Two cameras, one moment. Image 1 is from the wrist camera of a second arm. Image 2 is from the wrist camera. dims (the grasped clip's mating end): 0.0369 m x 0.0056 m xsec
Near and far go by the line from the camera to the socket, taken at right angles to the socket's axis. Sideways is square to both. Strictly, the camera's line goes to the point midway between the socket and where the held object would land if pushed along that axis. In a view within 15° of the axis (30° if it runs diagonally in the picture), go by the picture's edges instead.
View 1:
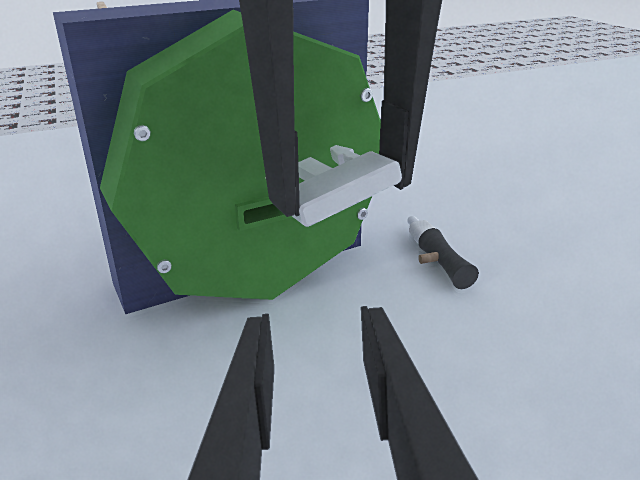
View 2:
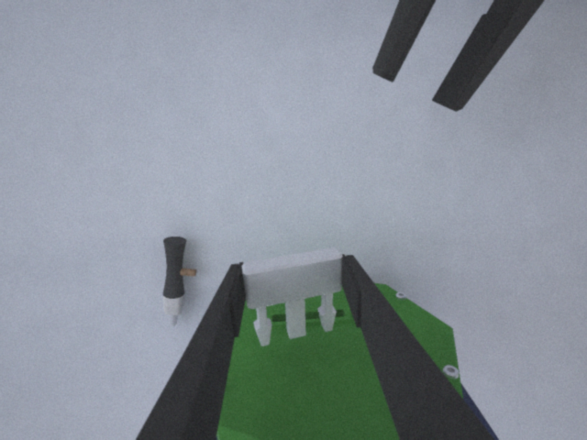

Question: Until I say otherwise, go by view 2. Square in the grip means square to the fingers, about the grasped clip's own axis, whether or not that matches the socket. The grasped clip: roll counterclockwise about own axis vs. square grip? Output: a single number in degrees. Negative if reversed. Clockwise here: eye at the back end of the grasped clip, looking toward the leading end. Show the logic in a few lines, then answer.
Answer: Across its leading end, its midline runs from (260, 341) to (330, 325)
Square in the fingers, that would run from (259, 335) to (332, 331)
So it's rolled about 12° counterclockwise
=> 12
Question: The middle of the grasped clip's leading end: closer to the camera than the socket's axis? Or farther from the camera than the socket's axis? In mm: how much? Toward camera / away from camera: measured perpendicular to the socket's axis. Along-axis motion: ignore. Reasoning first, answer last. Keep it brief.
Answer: View 2: leading end at (296, 333), socket at (308, 315)
View 1: leading end at (303, 166), socket at (285, 207)
Let g be the gap along the axis, d the offset away from view 2's camera, and s the offset to the right in view 2
s ≈ -6.4 mm
In view 2 it looks -7.6 mm out along the axis: 0.82 g + 0.58 d + 0.01 s = -7.6
In view 1 it looks -17.0 mm across the axis (down is positive): 0.65 d + 0.76 s = -17.0
Solving: g = 4.0 mm, d = -18.7 mm
=> Closer, 18.7 mm
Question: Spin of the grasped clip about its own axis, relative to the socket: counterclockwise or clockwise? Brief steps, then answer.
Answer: Across its leading end, its midline runs from (260, 341) to (330, 325)
Matched to the socket, that would run from (259, 335) to (332, 331)
So it's rolled about 12° counterclockwise
=> Counterclockwise
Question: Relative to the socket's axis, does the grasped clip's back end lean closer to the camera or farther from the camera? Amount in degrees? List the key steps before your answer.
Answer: If it were straight, the grasped clip would be seen about 52° from end-on
It's seen about 45° from end-on
Its back end leans 52 - 45 = 7° closer to the camera, so its leading end points farther from the camera
=> Closer, 7 degrees
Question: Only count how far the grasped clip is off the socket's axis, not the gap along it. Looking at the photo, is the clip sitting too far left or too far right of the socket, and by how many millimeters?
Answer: Too far left, 6.4 mm
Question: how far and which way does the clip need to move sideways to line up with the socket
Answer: 6.4 mm right
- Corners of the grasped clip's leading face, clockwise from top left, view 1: (265, 176), (337, 144), (340, 157), (269, 189)
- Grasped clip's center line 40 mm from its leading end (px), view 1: (353, 194)
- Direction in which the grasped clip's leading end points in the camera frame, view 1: [-0.44, -0.34, 0.83]
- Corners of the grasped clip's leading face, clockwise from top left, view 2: (259, 337), (328, 321), (332, 330), (261, 346)
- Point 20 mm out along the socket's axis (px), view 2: (306, 281)
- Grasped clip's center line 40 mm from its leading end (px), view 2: (292, 258)
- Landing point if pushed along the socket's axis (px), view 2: (296, 340)
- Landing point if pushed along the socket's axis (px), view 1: (299, 163)
